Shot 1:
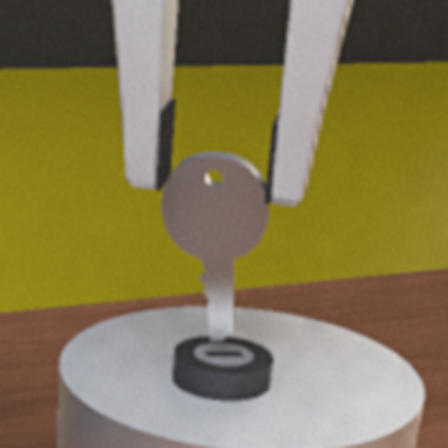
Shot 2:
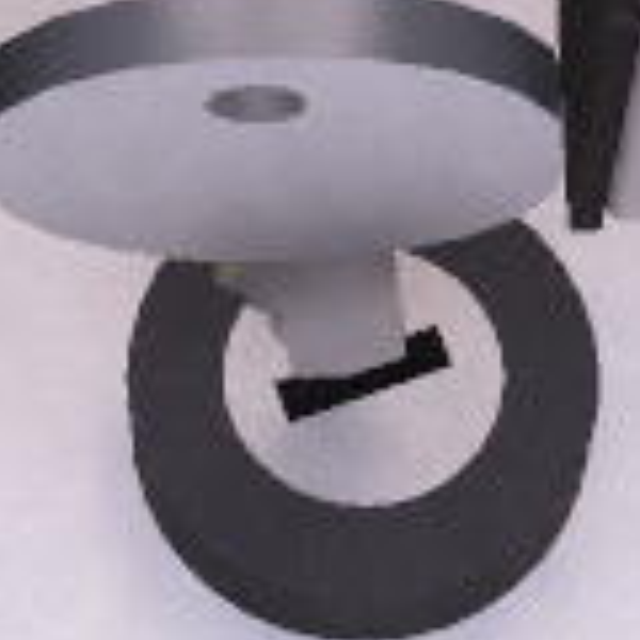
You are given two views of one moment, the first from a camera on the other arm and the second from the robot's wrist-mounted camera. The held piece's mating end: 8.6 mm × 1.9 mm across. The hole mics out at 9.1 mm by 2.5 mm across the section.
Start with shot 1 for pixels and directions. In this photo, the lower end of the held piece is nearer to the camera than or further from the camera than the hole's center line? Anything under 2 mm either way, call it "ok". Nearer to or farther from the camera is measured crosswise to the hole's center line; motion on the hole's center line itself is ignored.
ok

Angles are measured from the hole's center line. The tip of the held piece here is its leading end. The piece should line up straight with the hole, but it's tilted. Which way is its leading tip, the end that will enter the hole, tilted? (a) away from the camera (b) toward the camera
a

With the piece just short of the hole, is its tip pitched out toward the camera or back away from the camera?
Back away from the camera

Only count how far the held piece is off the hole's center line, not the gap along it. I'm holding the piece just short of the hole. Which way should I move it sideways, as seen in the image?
Right.

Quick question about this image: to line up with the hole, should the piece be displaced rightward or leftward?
It should be displaced rightward.

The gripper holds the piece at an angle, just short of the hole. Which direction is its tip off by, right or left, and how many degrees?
Right, 5 degrees

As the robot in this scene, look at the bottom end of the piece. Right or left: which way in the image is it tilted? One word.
right

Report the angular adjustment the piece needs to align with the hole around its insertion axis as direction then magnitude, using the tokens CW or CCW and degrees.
CCW 20

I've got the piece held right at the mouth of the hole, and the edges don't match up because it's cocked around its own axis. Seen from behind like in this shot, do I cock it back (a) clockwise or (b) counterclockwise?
b

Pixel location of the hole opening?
[223, 354]

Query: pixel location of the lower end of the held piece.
[216, 339]

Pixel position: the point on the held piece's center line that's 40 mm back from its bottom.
[215, 177]

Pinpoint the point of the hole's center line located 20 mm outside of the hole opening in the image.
[231, 274]

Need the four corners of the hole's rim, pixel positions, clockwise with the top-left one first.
[204, 352], [240, 352], [243, 356], [206, 356]

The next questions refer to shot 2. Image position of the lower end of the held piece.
[323, 358]

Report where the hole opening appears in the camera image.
[363, 374]

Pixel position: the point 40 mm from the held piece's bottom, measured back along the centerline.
[256, 72]

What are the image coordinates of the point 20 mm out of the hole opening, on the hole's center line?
[372, 212]

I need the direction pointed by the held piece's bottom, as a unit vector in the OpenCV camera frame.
[0.07, 0.29, 0.95]

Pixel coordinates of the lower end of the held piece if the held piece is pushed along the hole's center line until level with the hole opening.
[322, 387]

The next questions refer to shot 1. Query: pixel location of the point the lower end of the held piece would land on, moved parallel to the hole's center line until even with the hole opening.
[214, 354]
